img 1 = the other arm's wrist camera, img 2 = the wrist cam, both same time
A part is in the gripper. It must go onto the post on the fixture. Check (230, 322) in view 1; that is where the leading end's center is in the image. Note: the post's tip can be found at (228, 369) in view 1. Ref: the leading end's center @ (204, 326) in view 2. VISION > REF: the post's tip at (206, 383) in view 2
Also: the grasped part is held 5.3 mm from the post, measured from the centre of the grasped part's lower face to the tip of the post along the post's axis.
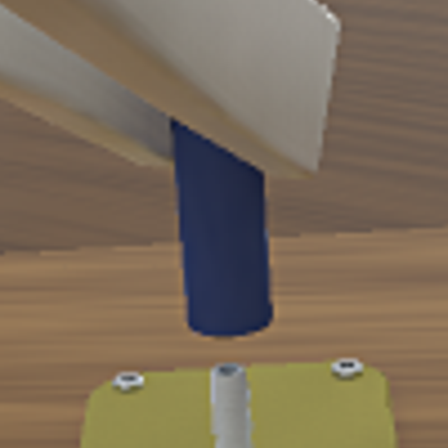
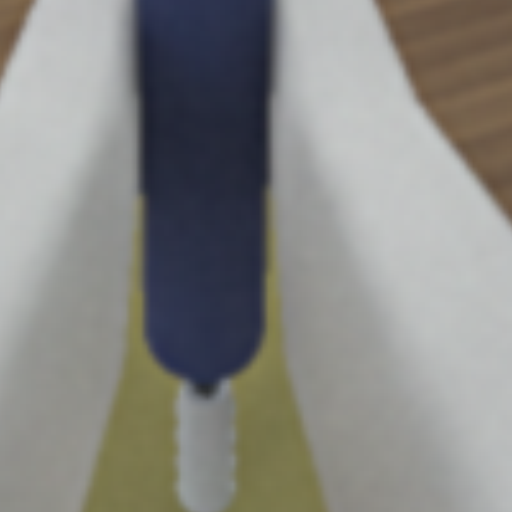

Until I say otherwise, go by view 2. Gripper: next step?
Shift the part 1.8 mm to the near side. Then guide it straight on.
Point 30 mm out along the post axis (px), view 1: (208, 126)
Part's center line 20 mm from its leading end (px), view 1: (218, 160)
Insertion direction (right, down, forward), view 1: [0.06, 0.88, 0.46]
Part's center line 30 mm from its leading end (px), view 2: (204, 89)
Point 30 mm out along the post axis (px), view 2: (206, 157)
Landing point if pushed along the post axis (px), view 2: (204, 362)
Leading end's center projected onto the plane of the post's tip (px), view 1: (233, 364)
